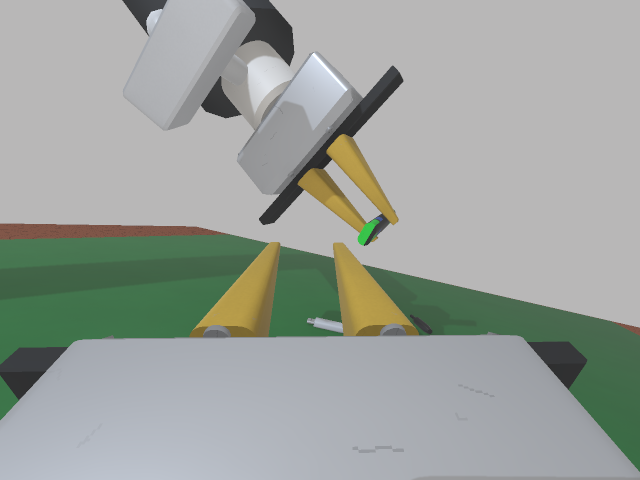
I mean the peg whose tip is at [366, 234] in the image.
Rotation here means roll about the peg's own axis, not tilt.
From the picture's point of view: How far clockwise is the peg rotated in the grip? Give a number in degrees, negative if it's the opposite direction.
-18
